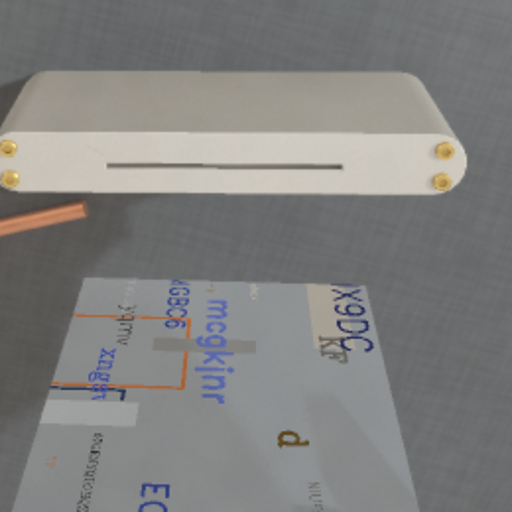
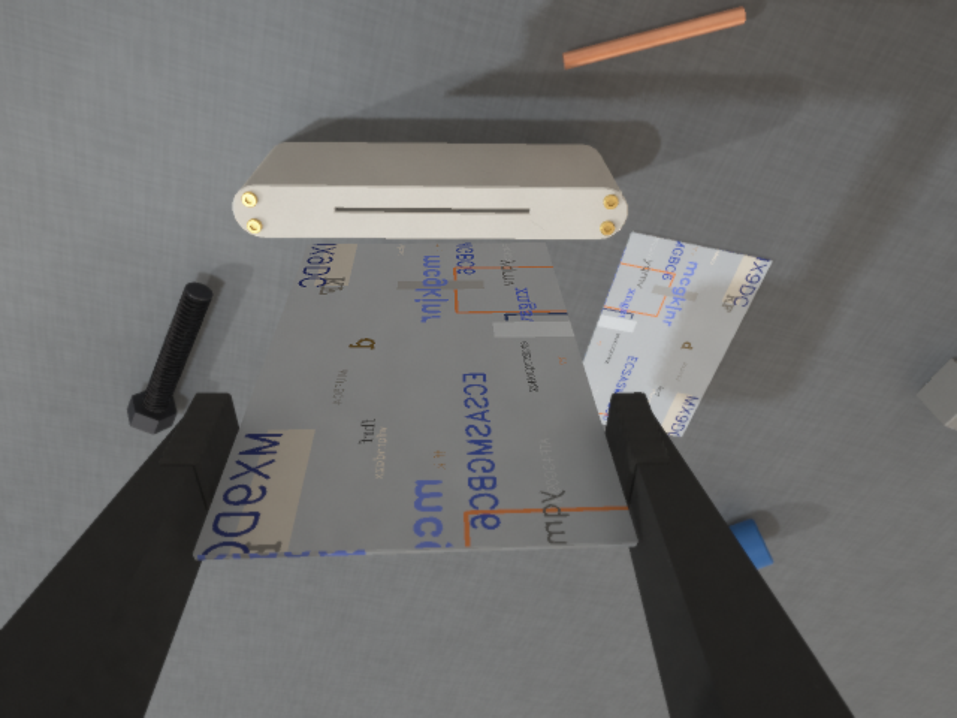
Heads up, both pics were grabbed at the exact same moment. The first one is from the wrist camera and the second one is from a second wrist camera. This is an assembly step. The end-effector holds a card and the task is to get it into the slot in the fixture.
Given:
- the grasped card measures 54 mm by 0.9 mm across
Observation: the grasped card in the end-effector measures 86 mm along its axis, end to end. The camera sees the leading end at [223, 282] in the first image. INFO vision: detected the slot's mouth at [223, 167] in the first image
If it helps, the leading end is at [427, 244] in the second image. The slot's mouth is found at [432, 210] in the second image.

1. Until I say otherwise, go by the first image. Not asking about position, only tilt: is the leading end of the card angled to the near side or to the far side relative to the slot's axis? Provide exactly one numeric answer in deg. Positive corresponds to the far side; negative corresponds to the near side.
1

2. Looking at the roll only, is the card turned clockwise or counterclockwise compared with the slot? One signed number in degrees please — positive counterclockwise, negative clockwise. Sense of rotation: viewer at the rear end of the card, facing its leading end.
0

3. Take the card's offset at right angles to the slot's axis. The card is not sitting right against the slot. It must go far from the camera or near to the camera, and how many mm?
Near to the camera, by 6.3 mm.

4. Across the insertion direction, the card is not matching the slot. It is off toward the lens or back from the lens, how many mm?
Back from the lens, 6.3 mm.

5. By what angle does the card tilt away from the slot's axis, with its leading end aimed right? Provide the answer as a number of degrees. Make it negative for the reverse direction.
2
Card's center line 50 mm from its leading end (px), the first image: [216, 487]
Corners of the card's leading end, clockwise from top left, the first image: [91, 277], [358, 284], [357, 288], [91, 281]
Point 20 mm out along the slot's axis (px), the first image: [224, 210]
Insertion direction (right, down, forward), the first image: [0.02, -0.31, 0.95]
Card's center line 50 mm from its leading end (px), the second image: [424, 375]
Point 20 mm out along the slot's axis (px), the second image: [430, 240]
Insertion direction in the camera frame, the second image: [-0.02, -0.56, 0.83]
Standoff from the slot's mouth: 36.7 mm
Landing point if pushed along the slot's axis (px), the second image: [433, 188]
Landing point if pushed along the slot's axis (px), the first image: [222, 191]
